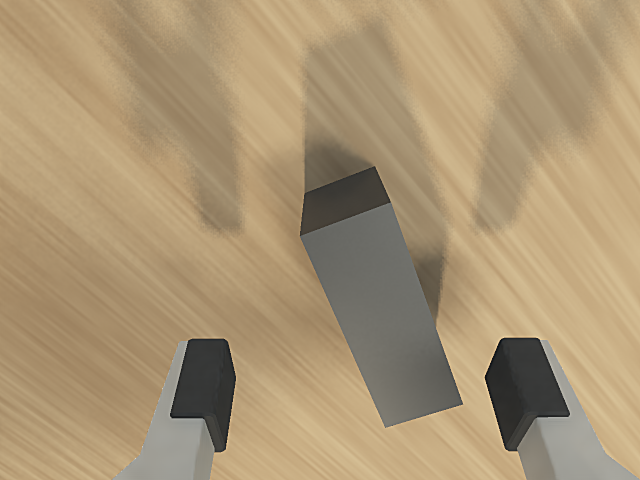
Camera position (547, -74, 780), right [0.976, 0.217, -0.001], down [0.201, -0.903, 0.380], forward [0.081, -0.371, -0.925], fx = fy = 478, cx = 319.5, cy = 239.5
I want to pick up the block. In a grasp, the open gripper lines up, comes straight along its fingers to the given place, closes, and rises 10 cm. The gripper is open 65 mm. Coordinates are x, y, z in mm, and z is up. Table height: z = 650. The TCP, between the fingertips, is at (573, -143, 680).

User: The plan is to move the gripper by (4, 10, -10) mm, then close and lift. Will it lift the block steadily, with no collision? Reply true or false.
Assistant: true

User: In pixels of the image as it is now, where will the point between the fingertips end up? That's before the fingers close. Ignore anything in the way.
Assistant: (384, 306)
